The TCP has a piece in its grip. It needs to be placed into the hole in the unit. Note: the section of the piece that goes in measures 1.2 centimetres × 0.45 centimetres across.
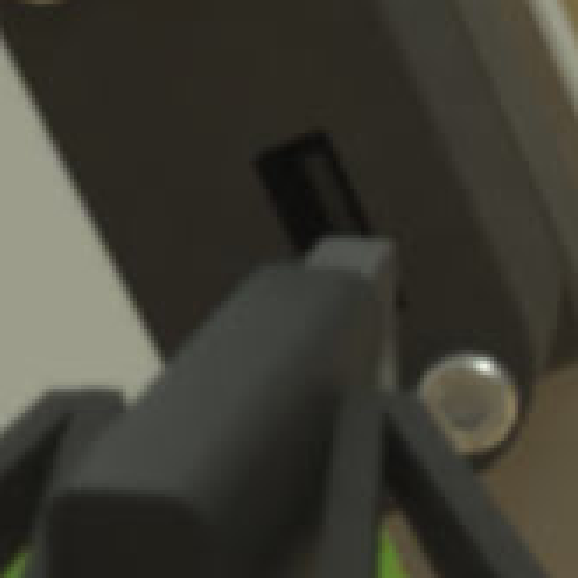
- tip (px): (360, 332)
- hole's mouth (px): (329, 233)
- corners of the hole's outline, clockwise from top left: (249, 157), (324, 124), (409, 308), (335, 339)
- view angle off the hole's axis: 16°
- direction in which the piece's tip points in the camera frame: [0.15, -0.37, 0.92]
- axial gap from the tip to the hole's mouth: 4.8 mm
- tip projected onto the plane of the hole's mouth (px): (371, 312)
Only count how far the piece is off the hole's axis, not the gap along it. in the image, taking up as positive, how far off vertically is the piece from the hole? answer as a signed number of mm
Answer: -5.1 mm
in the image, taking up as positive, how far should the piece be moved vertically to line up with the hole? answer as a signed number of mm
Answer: +5.1 mm
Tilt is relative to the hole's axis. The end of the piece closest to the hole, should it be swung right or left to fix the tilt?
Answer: It should be swung left.
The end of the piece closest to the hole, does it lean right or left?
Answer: It leans right.
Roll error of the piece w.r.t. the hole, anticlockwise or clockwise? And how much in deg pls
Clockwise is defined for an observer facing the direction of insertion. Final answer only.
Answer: clockwise, 25°
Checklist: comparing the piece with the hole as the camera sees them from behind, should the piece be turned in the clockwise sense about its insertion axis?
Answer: No
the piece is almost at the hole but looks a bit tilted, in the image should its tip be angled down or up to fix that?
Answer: its tip should be angled down.
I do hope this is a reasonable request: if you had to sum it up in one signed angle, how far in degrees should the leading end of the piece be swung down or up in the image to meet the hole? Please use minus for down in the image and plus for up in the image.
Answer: -2°
